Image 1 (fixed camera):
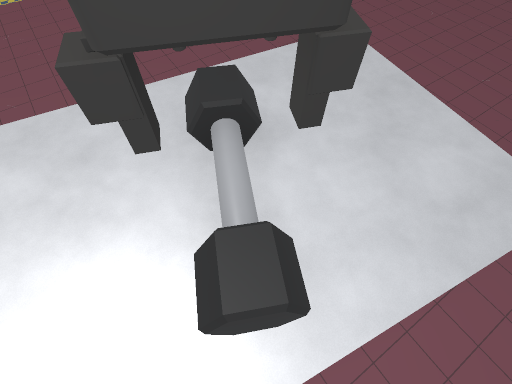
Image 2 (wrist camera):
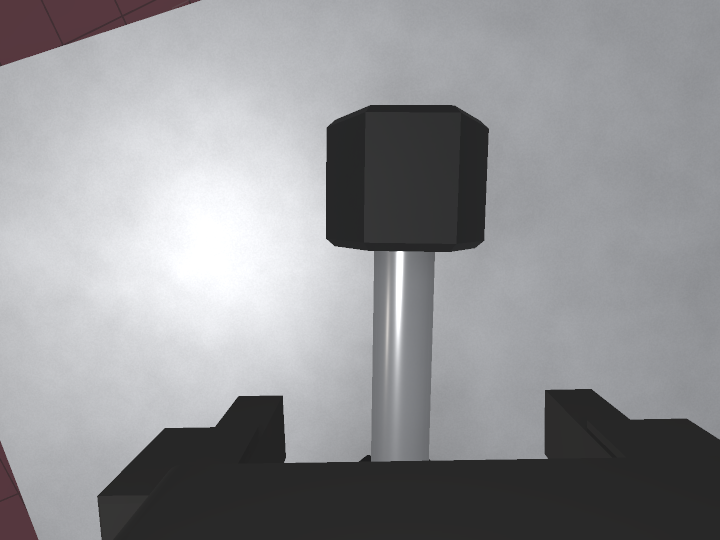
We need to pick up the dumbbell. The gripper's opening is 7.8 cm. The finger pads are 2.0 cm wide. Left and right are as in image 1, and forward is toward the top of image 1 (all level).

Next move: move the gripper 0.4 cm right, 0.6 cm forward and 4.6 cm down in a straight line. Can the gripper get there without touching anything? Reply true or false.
true
